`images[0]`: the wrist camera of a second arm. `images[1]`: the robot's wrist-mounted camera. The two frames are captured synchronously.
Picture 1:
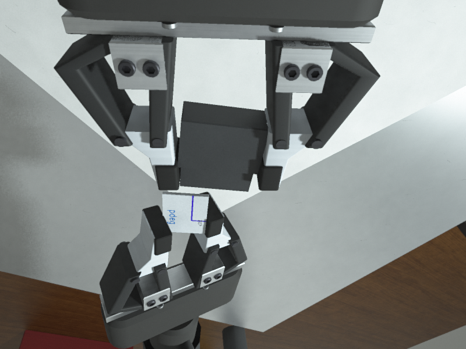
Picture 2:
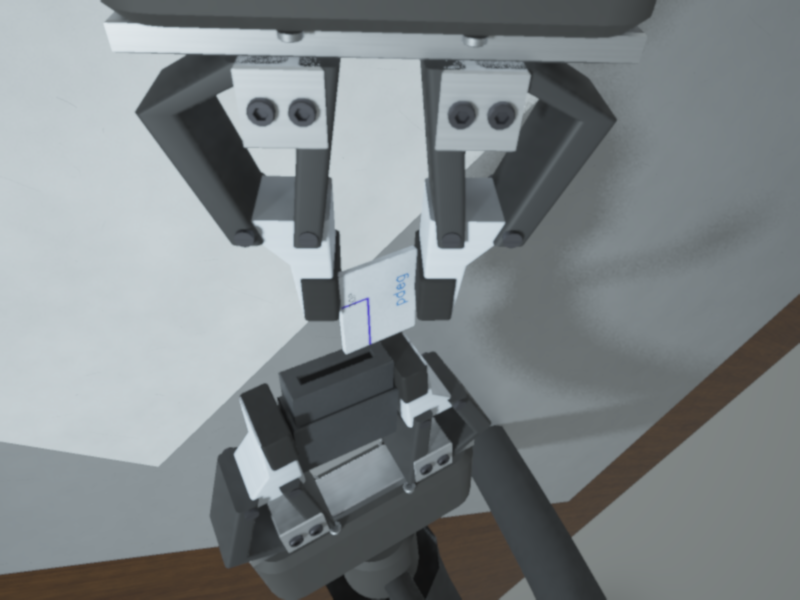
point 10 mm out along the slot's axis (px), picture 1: (212, 193)
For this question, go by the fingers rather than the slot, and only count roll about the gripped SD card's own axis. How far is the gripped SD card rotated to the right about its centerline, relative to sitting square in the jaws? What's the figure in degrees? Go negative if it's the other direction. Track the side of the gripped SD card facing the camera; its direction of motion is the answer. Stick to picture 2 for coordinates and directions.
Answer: 26.9
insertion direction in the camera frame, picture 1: [0.16, -0.72, -0.67]
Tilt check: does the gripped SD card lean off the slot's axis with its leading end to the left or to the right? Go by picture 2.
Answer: right
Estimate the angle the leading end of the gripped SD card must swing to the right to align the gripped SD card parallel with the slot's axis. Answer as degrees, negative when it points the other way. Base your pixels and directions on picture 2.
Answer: -2.0
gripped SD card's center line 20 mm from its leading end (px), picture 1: (184, 218)
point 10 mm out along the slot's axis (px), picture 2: (335, 345)
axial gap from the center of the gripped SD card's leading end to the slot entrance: 9.2 mm
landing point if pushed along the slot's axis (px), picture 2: (379, 356)
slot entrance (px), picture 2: (336, 366)
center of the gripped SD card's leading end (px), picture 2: (379, 337)
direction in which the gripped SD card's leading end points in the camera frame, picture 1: [0.12, -0.73, -0.68]
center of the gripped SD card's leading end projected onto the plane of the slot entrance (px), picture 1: (187, 181)
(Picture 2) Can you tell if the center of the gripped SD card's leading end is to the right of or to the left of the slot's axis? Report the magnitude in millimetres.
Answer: 13.6 mm right
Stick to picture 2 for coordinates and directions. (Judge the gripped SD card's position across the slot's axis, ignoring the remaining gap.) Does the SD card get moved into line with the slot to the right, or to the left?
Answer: left
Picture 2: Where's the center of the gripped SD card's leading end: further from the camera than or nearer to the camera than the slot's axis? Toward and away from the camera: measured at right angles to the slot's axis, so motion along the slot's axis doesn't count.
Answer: further
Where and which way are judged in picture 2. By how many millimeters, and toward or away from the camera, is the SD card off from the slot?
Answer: 3.6 mm away from the camera.
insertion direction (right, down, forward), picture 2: [-0.04, 0.72, 0.70]
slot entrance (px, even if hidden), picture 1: (214, 180)
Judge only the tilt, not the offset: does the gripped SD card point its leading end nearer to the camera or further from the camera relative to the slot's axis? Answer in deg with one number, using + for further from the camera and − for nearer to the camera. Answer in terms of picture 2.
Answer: 1.2
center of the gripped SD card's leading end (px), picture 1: (185, 194)
